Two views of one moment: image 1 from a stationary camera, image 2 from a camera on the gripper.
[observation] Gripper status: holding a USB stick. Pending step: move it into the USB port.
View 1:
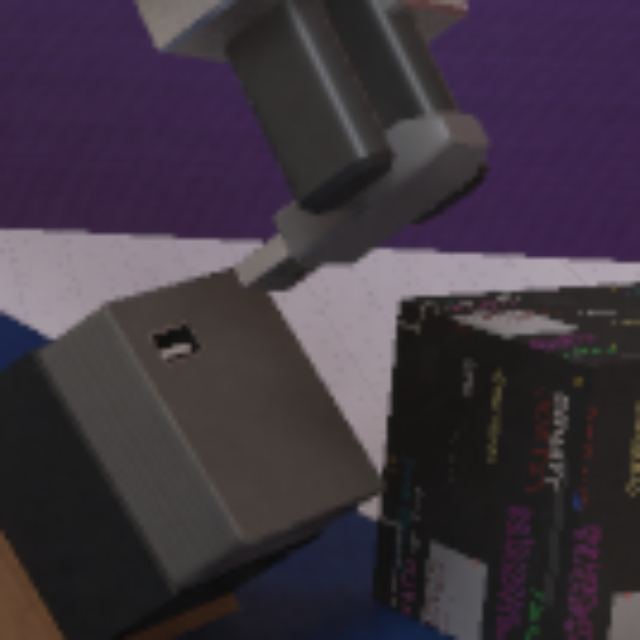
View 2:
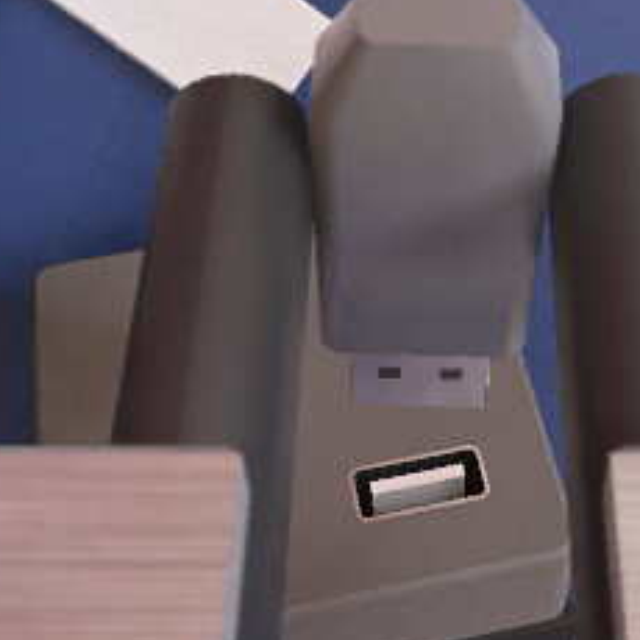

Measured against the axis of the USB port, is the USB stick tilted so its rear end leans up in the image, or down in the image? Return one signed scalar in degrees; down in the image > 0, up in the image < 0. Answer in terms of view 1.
-1

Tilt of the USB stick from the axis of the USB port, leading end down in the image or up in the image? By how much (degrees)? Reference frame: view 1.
1 deg down

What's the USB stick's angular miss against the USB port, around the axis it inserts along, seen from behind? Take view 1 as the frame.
13 degrees clockwise

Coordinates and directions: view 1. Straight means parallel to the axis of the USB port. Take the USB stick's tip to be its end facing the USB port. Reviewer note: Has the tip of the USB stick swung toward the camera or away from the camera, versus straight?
The tip has swung 2° away from the camera.

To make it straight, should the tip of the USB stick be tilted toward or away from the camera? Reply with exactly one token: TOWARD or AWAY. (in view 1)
TOWARD
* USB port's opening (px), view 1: [176, 343]
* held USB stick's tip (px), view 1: [260, 279]
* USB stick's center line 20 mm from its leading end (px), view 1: [347, 215]
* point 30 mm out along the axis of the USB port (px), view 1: [308, 251]
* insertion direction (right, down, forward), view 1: [-0.63, 0.50, 0.59]
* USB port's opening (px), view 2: [419, 483]
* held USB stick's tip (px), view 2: [418, 385]
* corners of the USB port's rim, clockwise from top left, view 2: [352, 472], [474, 447], [486, 493], [361, 519]
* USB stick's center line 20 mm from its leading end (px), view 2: [426, 252]
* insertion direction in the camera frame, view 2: [0.00, 0.65, 0.76]
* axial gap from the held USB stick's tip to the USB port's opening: 20 mm
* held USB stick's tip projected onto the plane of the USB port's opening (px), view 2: [421, 489]
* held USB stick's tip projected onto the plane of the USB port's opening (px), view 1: [174, 339]
